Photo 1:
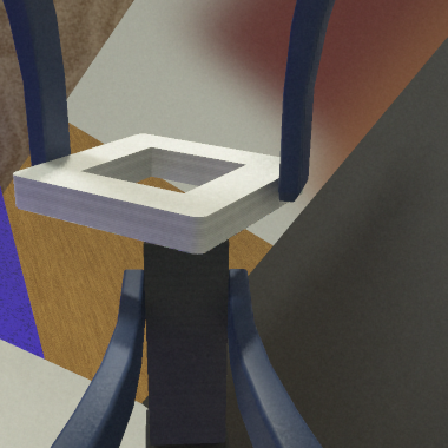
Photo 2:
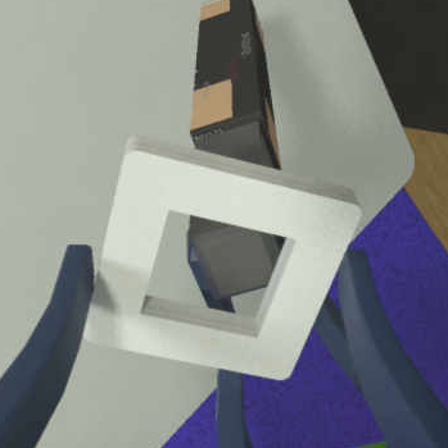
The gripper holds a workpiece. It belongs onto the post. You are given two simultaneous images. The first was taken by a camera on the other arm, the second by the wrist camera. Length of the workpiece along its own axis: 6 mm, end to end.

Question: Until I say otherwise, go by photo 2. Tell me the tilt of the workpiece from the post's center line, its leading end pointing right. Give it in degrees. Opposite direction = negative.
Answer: -2
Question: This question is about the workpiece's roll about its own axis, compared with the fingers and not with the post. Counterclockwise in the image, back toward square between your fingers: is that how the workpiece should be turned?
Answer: Yes
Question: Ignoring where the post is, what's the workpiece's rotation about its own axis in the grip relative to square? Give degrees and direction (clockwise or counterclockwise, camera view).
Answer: 15° clockwise
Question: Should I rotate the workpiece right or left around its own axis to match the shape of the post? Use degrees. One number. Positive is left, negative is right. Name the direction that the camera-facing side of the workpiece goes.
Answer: 35
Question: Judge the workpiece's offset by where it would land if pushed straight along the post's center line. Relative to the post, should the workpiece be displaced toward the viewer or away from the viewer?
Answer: Away from the viewer
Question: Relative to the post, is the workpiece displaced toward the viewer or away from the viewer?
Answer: Toward the viewer
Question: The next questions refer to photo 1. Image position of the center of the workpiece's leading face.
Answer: (165, 199)
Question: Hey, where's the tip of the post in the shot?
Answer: (184, 217)
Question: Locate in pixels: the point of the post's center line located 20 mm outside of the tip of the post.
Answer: (183, 105)
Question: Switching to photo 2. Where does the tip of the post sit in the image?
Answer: (240, 265)
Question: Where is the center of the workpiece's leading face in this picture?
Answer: (215, 258)
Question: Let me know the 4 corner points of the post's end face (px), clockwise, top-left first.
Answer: (202, 250), (259, 233), (277, 281), (221, 296)
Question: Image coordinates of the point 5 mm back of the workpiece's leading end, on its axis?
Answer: (215, 274)
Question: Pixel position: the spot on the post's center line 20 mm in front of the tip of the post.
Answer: (242, 334)
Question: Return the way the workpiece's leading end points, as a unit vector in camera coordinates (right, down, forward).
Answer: [-0.03, -0.59, 0.81]
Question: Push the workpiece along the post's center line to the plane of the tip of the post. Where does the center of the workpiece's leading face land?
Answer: (215, 252)
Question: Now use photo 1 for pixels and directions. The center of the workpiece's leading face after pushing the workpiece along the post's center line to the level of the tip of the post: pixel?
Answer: (165, 210)
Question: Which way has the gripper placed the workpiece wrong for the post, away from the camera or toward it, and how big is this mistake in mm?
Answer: Away from the camera, 4.2 mm.
